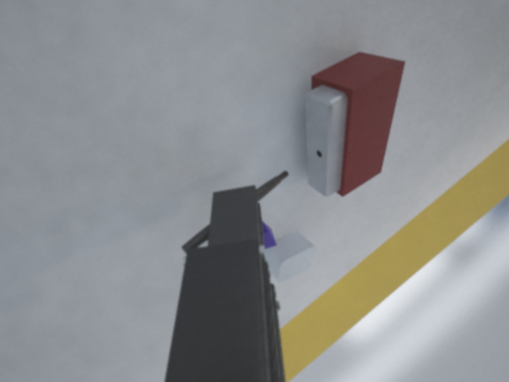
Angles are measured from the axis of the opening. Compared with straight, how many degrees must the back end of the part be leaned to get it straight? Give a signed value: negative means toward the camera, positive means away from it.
+11.7°

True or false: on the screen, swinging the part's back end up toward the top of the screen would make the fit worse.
False

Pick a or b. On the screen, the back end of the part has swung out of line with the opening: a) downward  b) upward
a

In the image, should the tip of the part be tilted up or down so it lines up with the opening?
down

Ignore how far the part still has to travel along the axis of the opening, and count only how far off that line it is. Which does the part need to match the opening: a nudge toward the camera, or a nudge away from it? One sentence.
It needs a nudge toward the camera.

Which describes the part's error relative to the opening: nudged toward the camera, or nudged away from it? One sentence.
It's nudged away from the camera.
